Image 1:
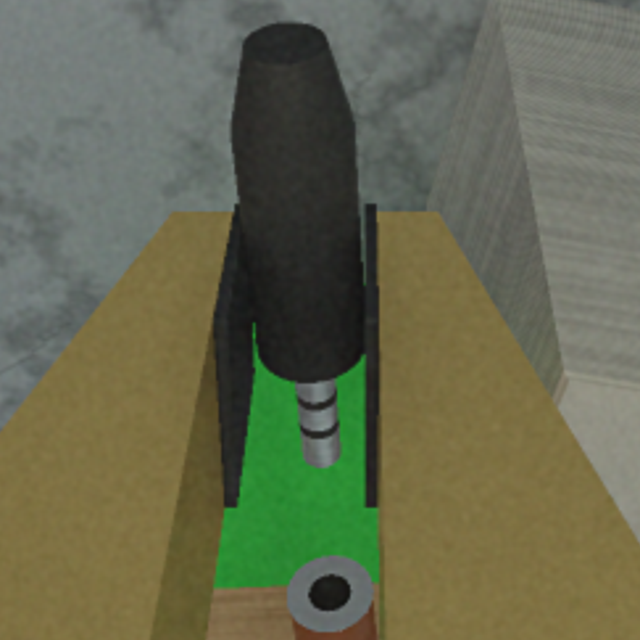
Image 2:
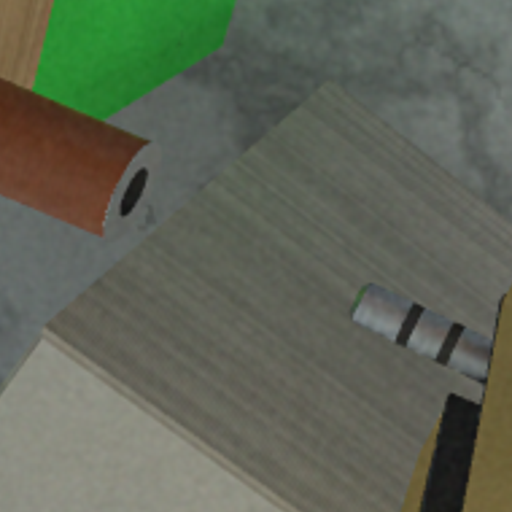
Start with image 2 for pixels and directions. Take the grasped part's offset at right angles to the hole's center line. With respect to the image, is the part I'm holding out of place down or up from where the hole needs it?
down
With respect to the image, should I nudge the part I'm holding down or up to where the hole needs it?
up
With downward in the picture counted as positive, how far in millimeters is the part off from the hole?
+1 mm
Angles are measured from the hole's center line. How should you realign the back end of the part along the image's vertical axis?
Tilt it up
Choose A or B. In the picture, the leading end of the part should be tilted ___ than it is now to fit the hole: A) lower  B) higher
A
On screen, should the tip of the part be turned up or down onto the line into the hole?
down
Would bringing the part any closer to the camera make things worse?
No
